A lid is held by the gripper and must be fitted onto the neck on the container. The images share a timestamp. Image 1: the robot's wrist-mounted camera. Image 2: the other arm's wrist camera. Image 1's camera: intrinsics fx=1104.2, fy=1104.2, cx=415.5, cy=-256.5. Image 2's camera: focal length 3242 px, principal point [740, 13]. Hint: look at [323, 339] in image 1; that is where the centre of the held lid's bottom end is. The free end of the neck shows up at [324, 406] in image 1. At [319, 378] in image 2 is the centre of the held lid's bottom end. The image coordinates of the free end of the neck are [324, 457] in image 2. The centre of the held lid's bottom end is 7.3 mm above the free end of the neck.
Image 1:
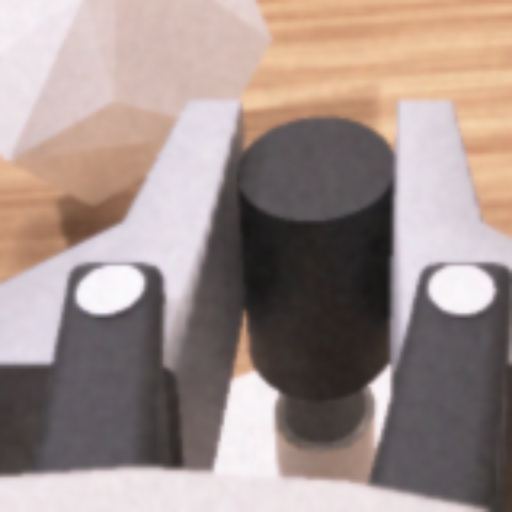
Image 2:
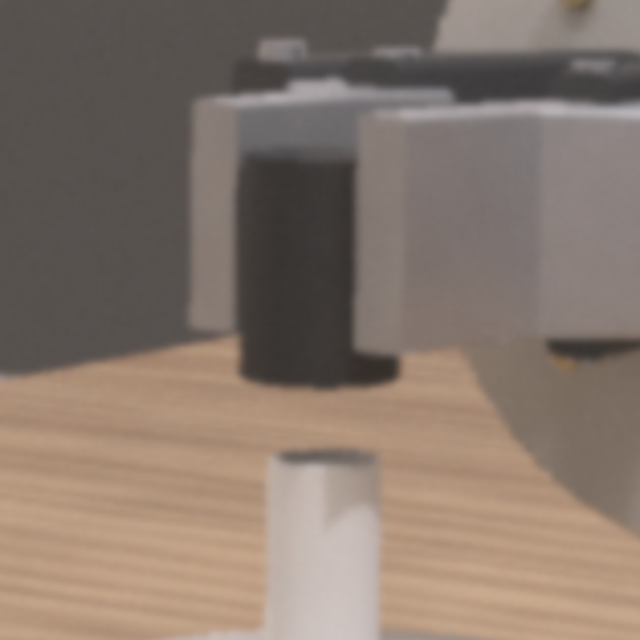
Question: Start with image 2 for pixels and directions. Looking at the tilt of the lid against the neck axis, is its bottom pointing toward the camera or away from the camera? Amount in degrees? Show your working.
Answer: If it were straight, the lid would be seen about 81° from end-on
It's seen about 81° from end-on
Its top leans 81 - 81 = 0°
Final answer: 0 degrees
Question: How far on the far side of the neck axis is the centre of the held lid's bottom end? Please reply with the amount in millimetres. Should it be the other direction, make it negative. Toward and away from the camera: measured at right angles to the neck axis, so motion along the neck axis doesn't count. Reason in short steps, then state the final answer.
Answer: Image 2: bottom at [319, 378], neck at [324, 457]
Image 1: bottom at [323, 339], neck at [324, 406]
Let g be the gap along the axis, d the offset away from image 2's camera, and s the offset to the right in image 2
s ≈ -0.6 mm
In image 2 it looks 7.0 mm out along the axis: 0.98 g + 0.18 d = 7.0
In image 1 it looks 5.6 mm out along the axis: 0.68 g - 0.59 d - 0.43 s = 5.6
Solving: g = 7.3 mm, d = -0.7 mm
Final answer: -0.7
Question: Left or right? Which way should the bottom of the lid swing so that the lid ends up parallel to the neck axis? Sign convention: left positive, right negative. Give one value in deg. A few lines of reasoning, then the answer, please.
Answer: Bottom at [319, 378]
20 mm back along its center line: [325, 155]
If it were straight, that would be at [322, 155]
The difference has a component of 2.8 px right
At about 11.28 px/mm, that's 2.8 / 11.28 = 0.2 mm
Its top leans asin(0.2 / 20) = 1° that way, so its bottom points left
Final answer: -1
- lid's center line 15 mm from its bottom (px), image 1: [318, 211]
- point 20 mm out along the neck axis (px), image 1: [320, 237]
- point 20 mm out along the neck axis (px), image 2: [328, 235]
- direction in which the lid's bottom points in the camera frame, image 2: [-0.03, 1.00, 0.04]
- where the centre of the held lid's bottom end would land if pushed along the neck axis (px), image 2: [318, 458]
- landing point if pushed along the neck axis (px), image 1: [325, 398]
